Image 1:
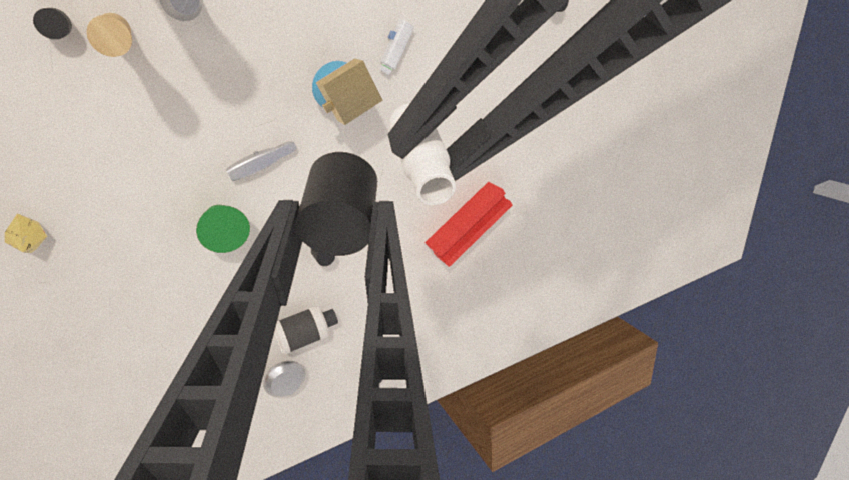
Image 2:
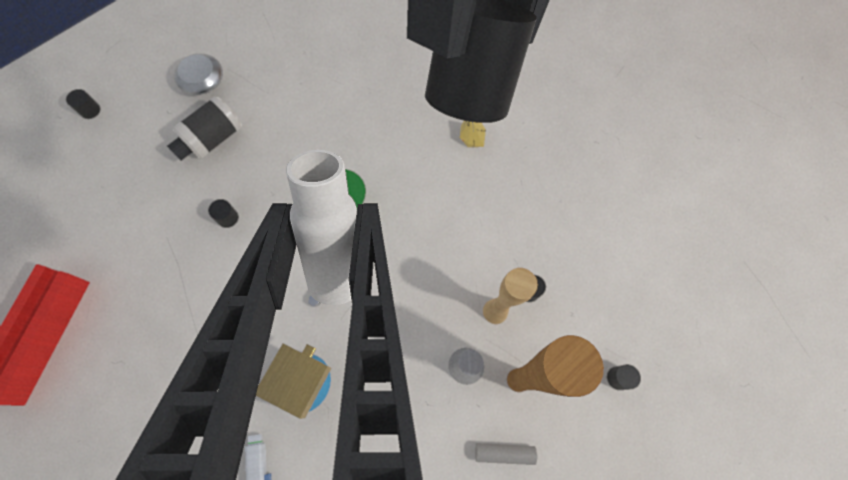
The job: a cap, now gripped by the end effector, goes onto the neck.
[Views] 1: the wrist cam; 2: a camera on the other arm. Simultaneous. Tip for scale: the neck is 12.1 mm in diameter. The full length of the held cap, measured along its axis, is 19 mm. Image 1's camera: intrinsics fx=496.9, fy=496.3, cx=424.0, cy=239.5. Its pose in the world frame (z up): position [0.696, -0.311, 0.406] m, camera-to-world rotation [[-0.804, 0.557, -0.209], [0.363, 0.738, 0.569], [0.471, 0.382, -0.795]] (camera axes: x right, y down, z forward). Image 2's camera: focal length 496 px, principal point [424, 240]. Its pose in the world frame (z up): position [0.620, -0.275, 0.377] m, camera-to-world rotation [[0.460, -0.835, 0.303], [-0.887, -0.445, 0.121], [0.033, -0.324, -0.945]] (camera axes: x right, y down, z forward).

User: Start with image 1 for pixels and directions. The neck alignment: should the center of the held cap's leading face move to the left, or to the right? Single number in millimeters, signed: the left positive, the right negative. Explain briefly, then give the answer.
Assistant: Leading end at [344, 179], neck at [436, 190]
Gap along the axis ≈ 10.6 mm
Pushed straight on, it lands at [339, 155]
Its miss has a component of 82.9 px to the left
Scale that way ≈ 3.5 px/mm
Offset = 82.9 / 3.5 = 23.7 mm
Final answer: -23.7
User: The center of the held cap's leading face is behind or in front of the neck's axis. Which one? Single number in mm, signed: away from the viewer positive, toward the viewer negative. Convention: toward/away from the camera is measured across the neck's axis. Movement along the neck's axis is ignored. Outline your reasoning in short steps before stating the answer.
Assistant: Image 1: leading end at [344, 179], neck at [436, 190]
Image 2: leading end at [466, 104], neck at [315, 166]
Let g be the gap along the axis, d the offset away from image 1's camera, and s the offset to the right in image 1
s ≈ -23.7 mm
In image 1 it looks -11.1 mm out along the axis: 0.66 g + 0.74 d + 0.09 s = -11.1
In image 2 it looks 32.0 mm across the axis (right is positive): -0.66 d - 0.75 s = 32.0
Solving: g = 10.6 mm, d = -21.6 mm
Final answer: -21.6
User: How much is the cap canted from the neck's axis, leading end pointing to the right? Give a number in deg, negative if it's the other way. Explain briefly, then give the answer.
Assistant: Leading end at [344, 179]
10 mm back along its center line: [339, 204]
If it were straight, that would be at [348, 204]
The difference has a component of 9.2 px to the left
At about 4.17 px/mm, that's 9.2 / 4.17 = 2.2 mm
Its rear end leans asin(2.2 / 10) = 13° that way, so its leading end points to the right
Final answer: 13
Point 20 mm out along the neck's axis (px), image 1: [453, 235]
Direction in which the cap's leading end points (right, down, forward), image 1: [0.01, -0.71, 0.71]
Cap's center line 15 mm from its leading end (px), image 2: [484, 28]
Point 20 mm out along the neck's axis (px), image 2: [299, 78]
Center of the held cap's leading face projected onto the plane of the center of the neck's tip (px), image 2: [462, 146]
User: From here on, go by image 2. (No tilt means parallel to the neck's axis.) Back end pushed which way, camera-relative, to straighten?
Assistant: Toward the camera.
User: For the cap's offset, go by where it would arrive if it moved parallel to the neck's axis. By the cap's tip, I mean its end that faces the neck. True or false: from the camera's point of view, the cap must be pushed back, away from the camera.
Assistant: False
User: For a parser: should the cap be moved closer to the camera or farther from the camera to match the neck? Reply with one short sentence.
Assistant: It should be moved closer to the camera.
